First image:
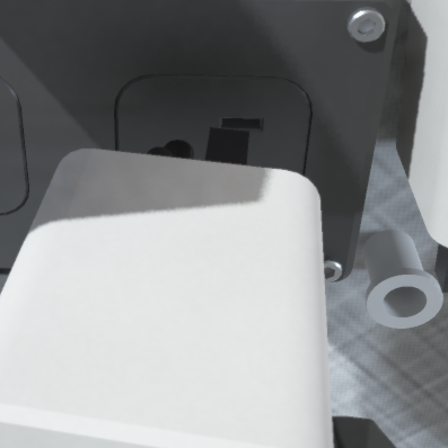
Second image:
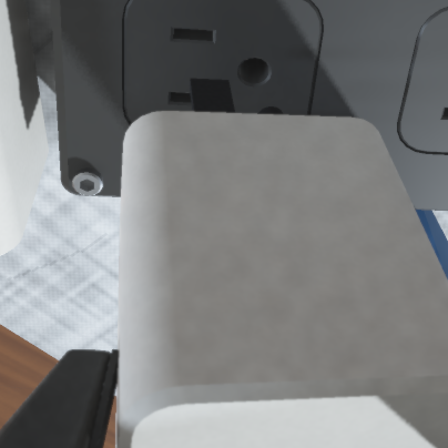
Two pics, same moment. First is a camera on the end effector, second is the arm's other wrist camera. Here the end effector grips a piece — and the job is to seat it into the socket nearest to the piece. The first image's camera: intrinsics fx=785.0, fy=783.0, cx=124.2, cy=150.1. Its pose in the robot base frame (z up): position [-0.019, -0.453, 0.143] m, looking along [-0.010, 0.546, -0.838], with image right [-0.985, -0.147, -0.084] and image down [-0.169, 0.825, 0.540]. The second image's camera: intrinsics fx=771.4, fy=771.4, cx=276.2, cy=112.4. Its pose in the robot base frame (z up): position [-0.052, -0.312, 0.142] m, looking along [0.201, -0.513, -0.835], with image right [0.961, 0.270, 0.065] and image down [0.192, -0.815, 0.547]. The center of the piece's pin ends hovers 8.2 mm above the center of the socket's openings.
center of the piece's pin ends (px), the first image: [195, 161]
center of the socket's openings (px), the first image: [210, 154]
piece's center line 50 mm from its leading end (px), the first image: [151, 399]
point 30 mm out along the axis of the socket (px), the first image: [211, 265]
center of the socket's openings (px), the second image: [220, 69]
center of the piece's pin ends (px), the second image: [235, 115]
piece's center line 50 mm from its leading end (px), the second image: [283, 354]
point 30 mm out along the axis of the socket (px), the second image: [221, 175]
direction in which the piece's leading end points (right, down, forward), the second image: [-0.16, -0.55, 0.82]
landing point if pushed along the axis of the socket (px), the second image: [234, 89]
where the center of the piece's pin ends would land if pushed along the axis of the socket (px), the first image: [195, 135]

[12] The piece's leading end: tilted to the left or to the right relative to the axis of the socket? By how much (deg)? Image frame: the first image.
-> right, 5 degrees

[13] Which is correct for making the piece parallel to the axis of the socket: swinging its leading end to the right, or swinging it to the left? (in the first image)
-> left

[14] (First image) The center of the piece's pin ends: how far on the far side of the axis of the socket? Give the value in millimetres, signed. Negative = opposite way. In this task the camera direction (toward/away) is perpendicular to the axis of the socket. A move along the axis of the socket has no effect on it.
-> -4.0

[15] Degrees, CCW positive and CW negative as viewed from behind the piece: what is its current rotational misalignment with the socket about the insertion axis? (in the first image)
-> -2°

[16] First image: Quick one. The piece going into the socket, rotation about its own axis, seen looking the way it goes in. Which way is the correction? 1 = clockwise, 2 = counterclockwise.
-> 2

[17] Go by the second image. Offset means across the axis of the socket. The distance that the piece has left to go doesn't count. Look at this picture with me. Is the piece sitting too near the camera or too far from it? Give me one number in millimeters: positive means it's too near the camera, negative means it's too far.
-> -4.1 mm
